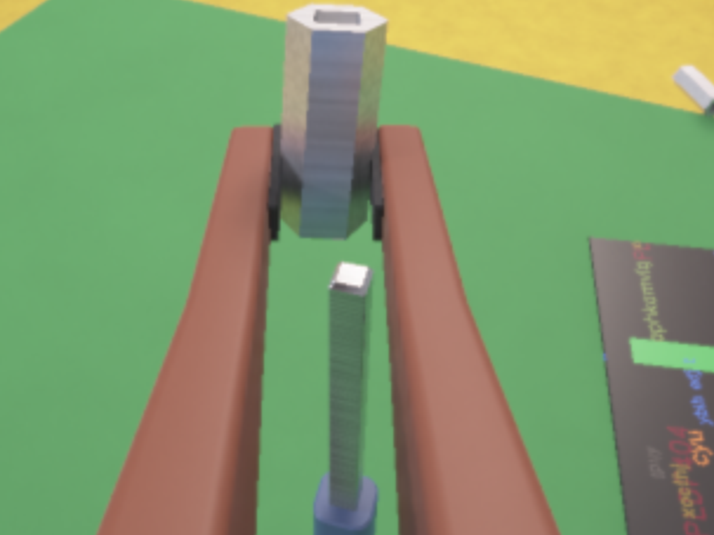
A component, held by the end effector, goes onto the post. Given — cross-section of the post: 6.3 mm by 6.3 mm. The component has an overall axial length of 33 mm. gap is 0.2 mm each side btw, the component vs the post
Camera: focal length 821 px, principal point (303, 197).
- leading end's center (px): (322, 220)
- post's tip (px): (351, 274)
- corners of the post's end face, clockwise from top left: (340, 260), (370, 266), (363, 289), (332, 282)
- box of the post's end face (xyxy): [332, 260, 370, 289]
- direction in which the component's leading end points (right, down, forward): [-0.06, 0.88, 0.48]
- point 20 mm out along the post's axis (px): (353, 182)

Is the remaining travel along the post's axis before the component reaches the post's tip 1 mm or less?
no
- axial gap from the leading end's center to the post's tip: 9 mm
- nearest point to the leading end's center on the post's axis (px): (352, 234)
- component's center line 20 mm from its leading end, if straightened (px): (321, 119)
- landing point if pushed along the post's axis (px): (322, 260)

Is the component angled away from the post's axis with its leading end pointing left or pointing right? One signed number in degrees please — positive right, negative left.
-4

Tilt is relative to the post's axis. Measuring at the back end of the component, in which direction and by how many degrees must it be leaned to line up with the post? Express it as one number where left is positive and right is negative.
+4°

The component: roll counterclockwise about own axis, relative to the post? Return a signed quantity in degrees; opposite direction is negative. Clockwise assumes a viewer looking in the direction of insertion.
16

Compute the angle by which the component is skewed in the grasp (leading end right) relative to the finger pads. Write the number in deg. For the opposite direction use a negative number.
-4

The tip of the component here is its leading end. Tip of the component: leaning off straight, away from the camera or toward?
Toward

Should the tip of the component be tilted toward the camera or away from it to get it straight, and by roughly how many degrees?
Away from the camera, 13°

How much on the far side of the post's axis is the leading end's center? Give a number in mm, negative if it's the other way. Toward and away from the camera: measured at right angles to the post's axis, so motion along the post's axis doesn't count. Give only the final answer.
3
